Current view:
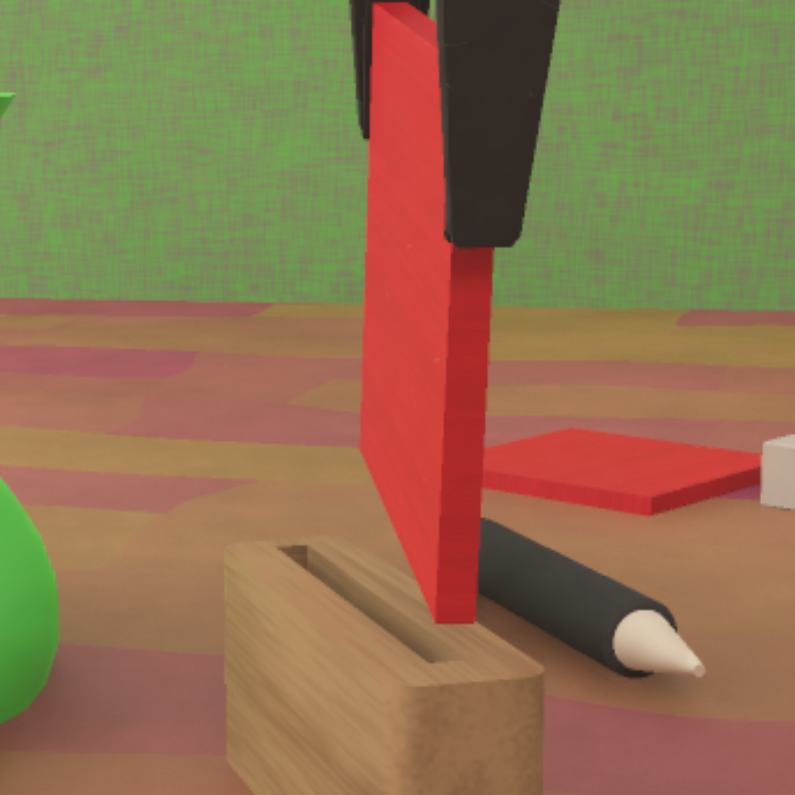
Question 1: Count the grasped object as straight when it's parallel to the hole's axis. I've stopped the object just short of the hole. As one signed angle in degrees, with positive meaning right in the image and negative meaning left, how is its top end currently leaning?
2°
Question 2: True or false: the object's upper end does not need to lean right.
true
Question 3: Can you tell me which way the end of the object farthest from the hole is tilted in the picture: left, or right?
Right
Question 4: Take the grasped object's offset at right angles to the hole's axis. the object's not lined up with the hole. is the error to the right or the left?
to the right
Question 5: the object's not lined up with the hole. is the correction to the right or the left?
to the left
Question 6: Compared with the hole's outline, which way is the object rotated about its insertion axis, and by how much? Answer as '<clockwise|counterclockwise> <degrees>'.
clockwise 12
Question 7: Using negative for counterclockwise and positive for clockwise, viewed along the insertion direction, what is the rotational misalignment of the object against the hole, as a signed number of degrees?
+12°
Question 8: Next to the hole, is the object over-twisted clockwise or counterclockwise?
clockwise
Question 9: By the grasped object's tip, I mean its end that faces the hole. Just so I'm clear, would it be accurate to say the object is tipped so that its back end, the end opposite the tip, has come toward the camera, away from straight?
Yes
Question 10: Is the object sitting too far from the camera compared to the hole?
No
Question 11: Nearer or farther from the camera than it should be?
nearer
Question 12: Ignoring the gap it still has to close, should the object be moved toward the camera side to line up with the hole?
No
